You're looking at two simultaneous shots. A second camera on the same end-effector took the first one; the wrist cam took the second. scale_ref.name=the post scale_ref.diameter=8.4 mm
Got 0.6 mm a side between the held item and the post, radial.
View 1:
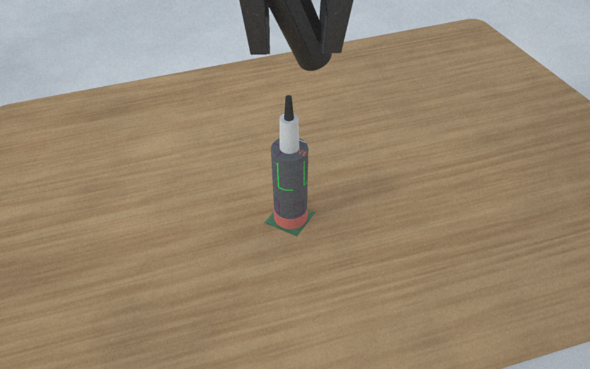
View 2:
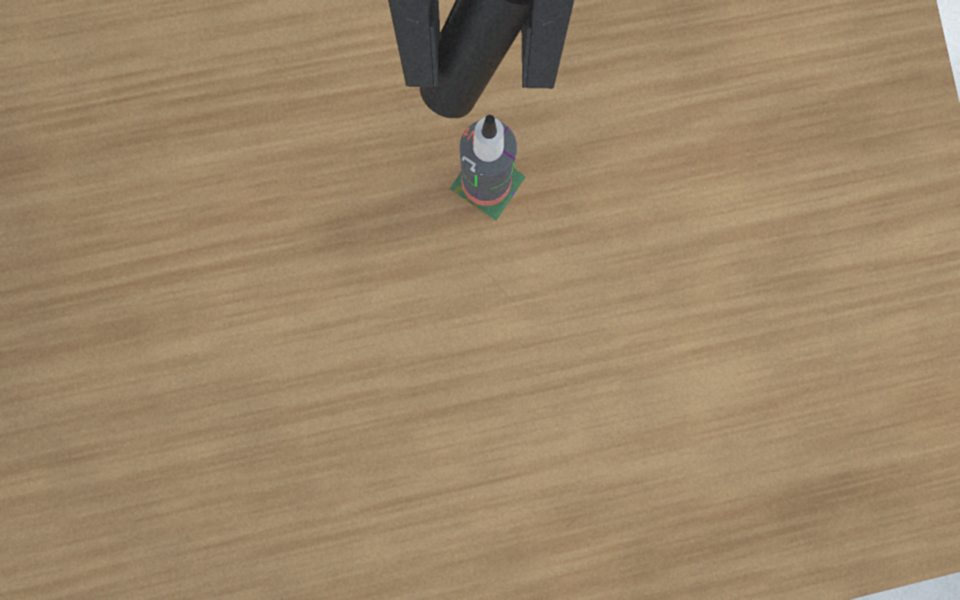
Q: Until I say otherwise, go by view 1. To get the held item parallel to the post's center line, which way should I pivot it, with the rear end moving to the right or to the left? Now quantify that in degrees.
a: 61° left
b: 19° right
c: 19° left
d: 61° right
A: b
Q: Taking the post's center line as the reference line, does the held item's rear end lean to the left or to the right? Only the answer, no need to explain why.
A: Left
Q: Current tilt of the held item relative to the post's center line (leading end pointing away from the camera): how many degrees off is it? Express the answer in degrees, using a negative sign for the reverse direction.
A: 18
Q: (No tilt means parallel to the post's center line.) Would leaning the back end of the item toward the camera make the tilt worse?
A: Yes
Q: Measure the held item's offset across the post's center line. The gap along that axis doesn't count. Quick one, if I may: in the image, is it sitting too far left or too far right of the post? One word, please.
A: right
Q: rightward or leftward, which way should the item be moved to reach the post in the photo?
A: leftward
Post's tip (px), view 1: (288, 96)
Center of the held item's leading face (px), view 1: (314, 56)
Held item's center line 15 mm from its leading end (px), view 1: (301, 28)
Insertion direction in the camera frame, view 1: [0.00, 0.71, 0.71]
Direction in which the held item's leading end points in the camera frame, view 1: [0.33, 0.42, 0.84]
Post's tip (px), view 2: (489, 119)
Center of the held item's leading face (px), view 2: (447, 93)
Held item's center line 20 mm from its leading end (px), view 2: (477, 37)
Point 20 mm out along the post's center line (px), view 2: (491, 92)
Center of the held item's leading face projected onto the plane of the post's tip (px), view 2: (449, 117)
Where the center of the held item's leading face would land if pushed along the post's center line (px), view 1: (313, 96)
